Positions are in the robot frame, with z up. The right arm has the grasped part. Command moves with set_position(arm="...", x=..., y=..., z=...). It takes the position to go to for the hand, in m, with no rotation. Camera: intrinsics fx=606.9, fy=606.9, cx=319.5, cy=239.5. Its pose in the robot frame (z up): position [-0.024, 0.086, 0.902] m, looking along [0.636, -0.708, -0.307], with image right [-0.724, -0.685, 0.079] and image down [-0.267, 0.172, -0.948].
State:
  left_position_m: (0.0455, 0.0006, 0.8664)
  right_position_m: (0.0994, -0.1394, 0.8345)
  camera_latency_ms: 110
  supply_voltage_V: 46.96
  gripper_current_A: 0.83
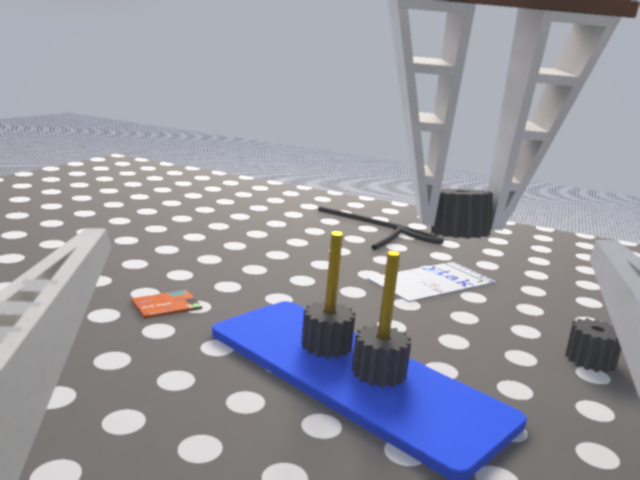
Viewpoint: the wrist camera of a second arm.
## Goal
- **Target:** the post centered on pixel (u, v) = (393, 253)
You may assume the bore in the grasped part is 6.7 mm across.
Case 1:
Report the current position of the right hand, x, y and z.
(0.0994, -0.1394, 0.8345)
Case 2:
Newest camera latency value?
110 ms
